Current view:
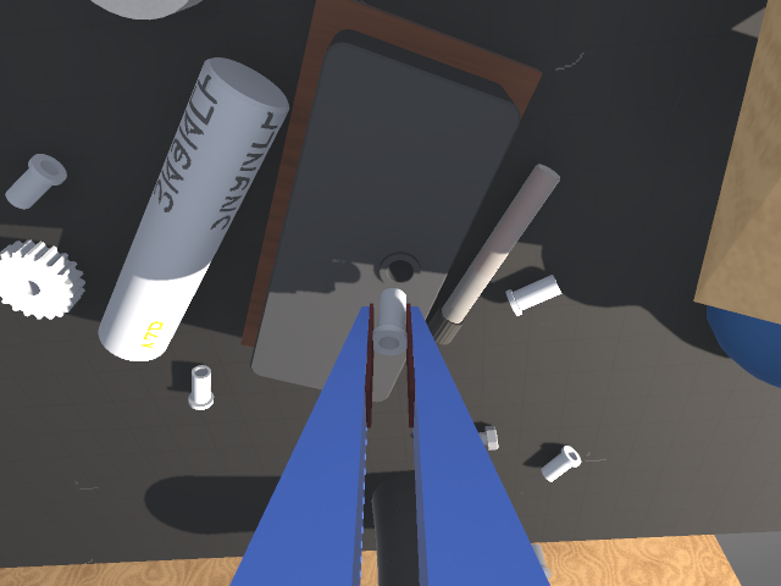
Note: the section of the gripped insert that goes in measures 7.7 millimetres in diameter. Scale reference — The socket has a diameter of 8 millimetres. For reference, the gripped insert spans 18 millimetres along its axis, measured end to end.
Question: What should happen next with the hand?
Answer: Swing the gripped insert's tail end 4° right and 7° toward the camera, pivoting on its tip. Move the gripped insert 2.1 mm right and 3.5 mm toward the camera. Then slide it straight in.
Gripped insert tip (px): [393, 297]
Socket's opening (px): [400, 271]
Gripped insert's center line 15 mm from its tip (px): [389, 335]
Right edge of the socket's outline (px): [413, 271]
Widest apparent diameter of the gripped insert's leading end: 26 px
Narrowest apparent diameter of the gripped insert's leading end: 19 px
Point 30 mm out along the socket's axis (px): [402, 336]
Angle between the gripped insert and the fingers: 9°
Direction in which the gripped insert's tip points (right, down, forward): [0.07, -0.68, 0.73]
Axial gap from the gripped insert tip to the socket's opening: 8.5 mm
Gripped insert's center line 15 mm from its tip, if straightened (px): [393, 330]
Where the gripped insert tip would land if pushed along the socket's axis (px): [393, 281]
